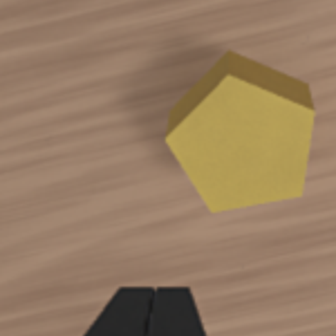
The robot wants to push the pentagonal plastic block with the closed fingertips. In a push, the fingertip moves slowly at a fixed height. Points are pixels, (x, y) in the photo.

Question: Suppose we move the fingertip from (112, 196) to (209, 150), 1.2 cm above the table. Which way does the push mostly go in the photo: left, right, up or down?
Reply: right

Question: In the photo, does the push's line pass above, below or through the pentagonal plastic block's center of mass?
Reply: Through it

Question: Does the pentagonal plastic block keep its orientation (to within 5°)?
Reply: Yes.
